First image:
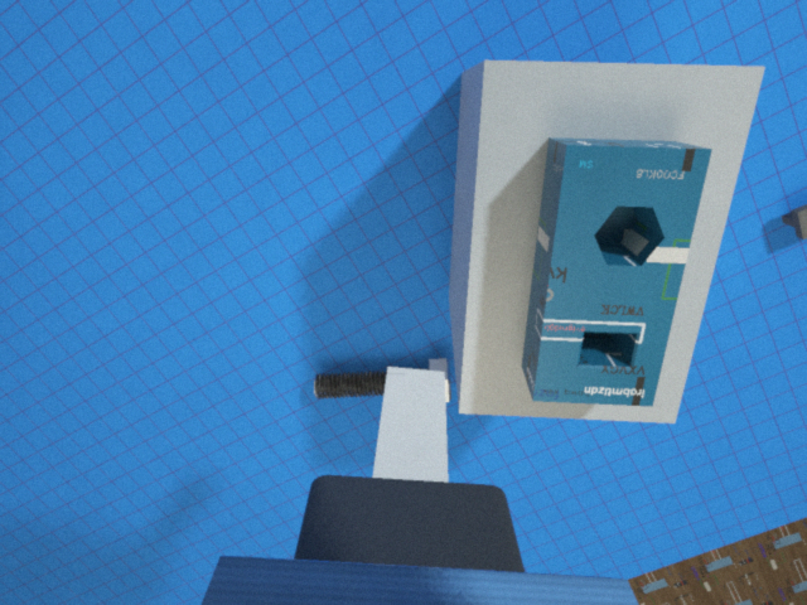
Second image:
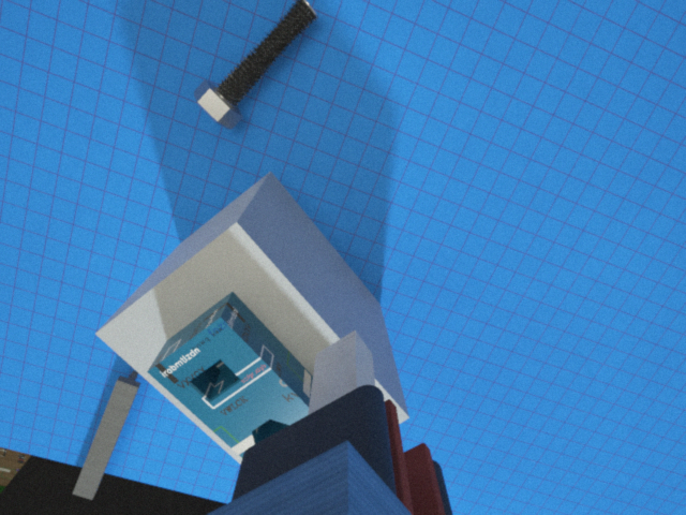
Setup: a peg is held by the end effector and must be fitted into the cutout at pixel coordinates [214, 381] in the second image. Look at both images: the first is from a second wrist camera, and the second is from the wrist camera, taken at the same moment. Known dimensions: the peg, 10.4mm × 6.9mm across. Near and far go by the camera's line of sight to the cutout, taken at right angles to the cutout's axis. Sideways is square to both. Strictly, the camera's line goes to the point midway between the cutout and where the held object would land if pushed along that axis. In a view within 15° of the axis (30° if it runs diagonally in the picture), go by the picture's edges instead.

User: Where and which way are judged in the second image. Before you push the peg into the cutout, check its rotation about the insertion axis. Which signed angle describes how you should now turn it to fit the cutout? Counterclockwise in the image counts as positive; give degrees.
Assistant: +3°
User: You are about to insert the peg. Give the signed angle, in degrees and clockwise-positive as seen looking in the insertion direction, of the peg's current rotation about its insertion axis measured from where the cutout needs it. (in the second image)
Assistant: +3°
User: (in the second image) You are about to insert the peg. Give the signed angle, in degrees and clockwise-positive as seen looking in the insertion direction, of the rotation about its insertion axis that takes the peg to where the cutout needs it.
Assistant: -3°
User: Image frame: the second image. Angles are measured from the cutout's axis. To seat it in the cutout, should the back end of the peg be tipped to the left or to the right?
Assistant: right
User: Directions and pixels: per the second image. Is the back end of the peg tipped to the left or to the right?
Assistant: left
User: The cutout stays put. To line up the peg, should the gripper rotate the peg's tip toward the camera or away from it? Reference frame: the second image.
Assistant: Rotate the tip 3° toward the camera.
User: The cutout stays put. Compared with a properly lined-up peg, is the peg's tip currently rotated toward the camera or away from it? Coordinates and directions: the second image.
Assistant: The tip is rotated 3° away from the camera.
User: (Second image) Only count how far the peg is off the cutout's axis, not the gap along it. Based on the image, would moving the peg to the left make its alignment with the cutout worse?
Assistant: No
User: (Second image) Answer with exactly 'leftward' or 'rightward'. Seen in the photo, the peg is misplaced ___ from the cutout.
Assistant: rightward
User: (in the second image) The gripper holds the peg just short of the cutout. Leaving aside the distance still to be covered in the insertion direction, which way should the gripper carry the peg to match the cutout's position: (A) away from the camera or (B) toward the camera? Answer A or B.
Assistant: A
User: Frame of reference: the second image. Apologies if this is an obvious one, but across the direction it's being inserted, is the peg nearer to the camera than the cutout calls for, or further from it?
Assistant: nearer
